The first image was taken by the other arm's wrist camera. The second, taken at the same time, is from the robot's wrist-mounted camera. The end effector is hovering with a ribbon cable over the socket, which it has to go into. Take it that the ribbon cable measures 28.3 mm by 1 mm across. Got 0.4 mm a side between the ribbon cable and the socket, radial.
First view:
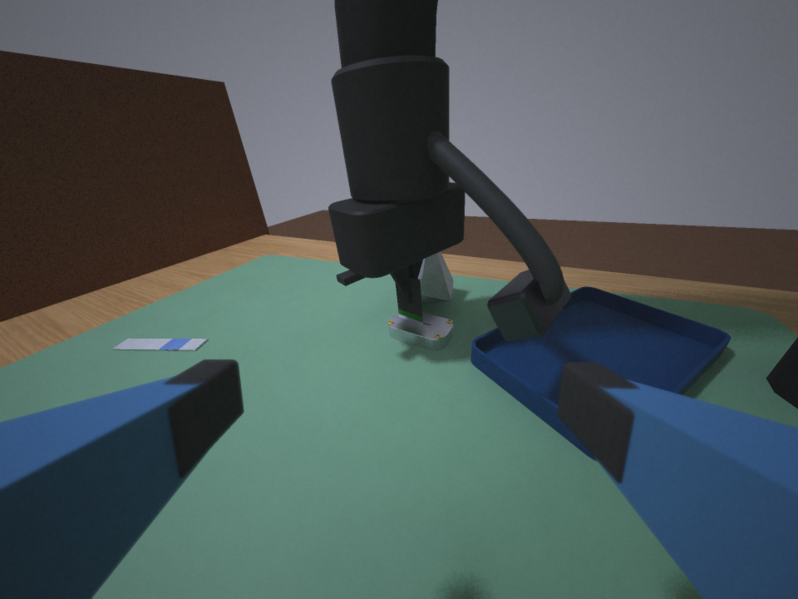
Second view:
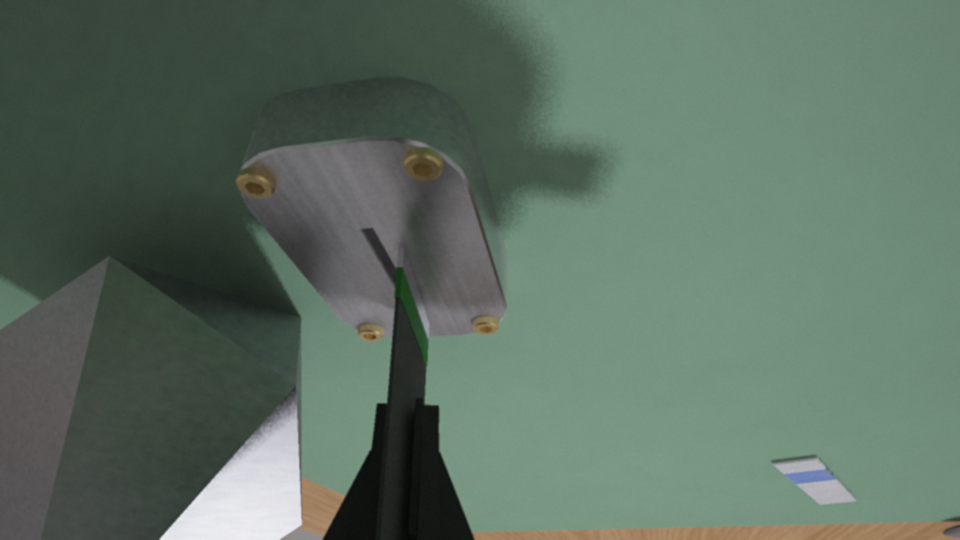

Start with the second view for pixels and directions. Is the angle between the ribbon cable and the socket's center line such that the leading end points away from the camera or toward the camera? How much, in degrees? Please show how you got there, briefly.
Leading end at (415, 289)
30 mm back along its center line: (406, 443)
If it were straight, that would be at (399, 443)
The difference has a component of 0.7 px toward the camera
At about 1.73 px/mm, that's 0.7 / 1.73 = 0.4 mm
Its rear end leans asin(0.4 / 30) = 1° that way, so its leading end points away from the camera
So: away, 1 degree

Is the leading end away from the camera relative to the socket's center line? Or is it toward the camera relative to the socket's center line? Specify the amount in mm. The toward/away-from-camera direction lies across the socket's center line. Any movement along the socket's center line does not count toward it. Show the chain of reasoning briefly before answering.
The second view: leading end at (415, 289), socket at (393, 275)
The first view: leading end at (410, 321), socket at (416, 321)
Let g be the gap along the axis, d the offset away from the second view's camera, and s the offset to the right in the second view
s ≈ 4.5 mm
In the second view it looks 2.3 mm out along the axis: 0.85 g + 0.53 d - 0.01 s = 2.3
In the first view it looks -5.9 mm across the axis (right is positive): -0.63 d - 0.78 s = -5.9
Solving: g = 0.4 mm, d = 3.8 mm
So: away, 3.8 mm

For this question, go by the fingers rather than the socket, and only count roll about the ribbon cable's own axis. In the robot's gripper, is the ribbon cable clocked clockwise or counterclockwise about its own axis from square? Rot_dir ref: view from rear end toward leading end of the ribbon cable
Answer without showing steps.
counterclockwise

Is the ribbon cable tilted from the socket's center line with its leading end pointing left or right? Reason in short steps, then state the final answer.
Leading end at (415, 289)
30 mm back along its center line: (406, 443)
If it were straight, that would be at (399, 443)
The difference has a component of 6.7 px right
At about 6.0 px/mm, that's 6.7 / 6.0 = 1.1 mm
Its rear end leans asin(1.1 / 30) = 2° that way, so its leading end points left
So: left

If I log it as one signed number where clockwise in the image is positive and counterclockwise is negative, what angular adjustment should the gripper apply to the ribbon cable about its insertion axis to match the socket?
-6°

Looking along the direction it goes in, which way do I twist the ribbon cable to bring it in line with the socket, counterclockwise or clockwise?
Twist it 6° counterclockwise.
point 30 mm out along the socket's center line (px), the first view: (415, 294)
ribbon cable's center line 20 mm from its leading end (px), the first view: (409, 303)
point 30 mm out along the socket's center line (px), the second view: (373, 431)
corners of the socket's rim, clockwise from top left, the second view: (361, 229), (371, 228), (419, 311), (410, 312)
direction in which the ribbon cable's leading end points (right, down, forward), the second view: [-0.01, -0.84, 0.55]
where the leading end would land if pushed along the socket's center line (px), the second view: (415, 287)
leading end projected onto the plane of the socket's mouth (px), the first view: (410, 321)

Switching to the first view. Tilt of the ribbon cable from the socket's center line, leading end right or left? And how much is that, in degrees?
right, 1 degree
